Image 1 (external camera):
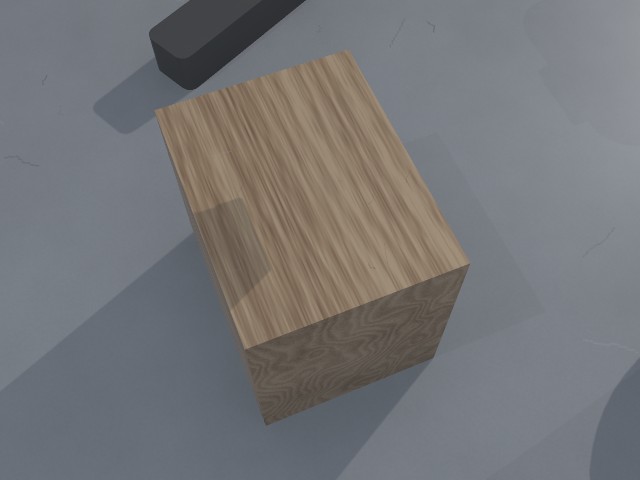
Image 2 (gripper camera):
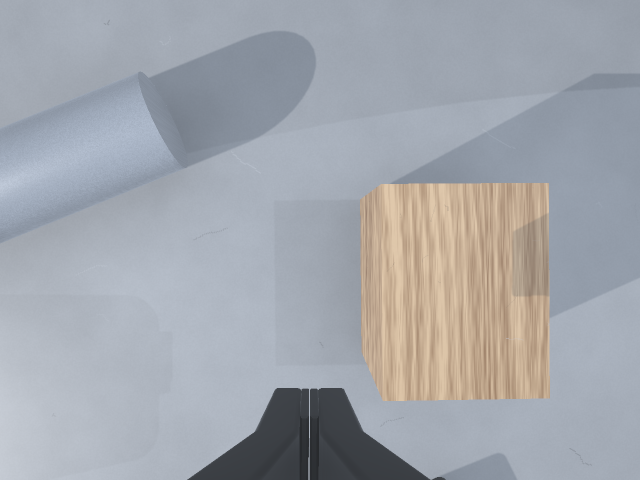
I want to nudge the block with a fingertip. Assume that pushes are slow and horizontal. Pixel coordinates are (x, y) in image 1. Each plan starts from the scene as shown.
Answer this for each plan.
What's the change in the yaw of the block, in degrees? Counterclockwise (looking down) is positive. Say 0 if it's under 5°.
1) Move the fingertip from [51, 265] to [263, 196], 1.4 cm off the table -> -45
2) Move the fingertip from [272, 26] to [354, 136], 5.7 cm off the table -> -19
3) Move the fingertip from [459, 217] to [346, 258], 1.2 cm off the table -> 0
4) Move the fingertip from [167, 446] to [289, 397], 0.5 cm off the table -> 30
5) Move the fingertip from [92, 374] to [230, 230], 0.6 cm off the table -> -36
